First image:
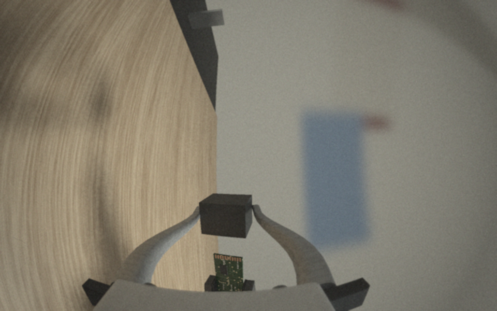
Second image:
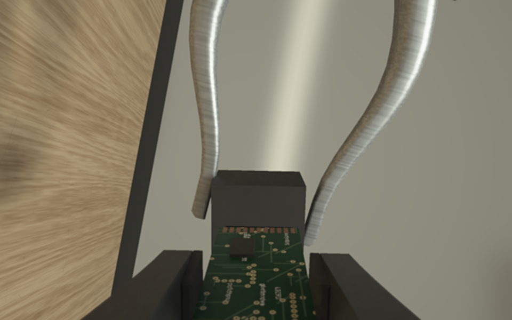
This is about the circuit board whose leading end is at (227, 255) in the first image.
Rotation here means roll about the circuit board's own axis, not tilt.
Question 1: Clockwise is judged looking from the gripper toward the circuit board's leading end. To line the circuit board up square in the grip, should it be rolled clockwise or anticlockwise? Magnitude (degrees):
1° clockwise
